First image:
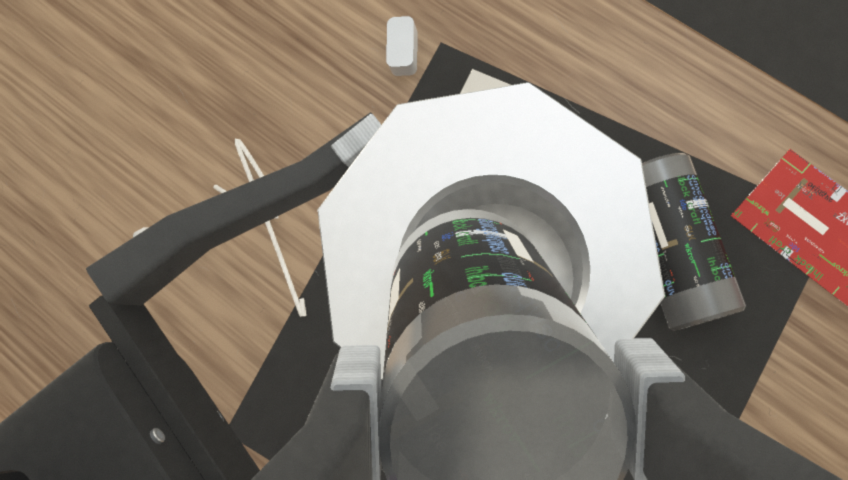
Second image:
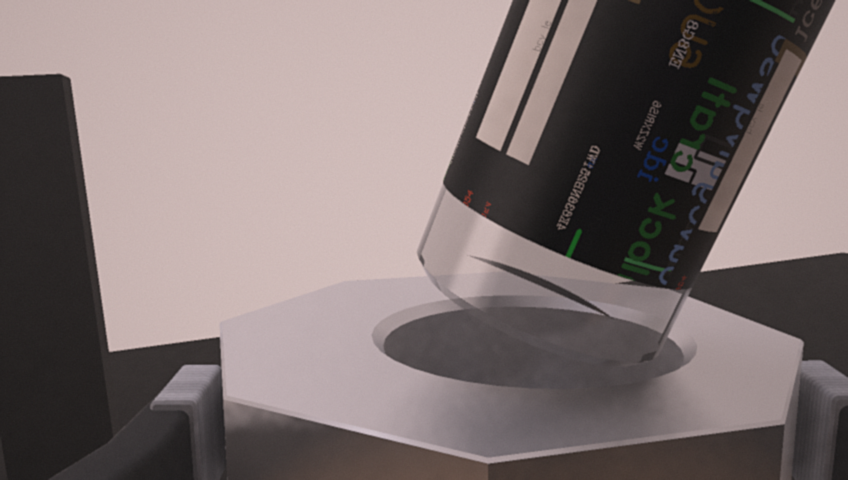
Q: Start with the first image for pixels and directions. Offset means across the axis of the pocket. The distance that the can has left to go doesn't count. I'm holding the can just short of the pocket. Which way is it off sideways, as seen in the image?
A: Left.

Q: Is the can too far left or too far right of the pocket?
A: left

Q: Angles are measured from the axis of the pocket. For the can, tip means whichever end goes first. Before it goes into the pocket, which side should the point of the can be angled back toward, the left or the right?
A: It should be angled back toward the right.

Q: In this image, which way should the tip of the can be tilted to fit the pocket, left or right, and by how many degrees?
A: Right, 8 degrees

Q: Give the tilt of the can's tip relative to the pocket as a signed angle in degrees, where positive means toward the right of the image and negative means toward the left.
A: -8°

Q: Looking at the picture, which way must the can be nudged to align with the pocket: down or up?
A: Up

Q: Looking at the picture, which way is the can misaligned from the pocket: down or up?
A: Down

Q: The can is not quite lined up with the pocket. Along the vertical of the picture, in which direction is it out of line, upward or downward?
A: Downward

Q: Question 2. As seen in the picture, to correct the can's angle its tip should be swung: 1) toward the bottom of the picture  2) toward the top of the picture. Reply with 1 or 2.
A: 1
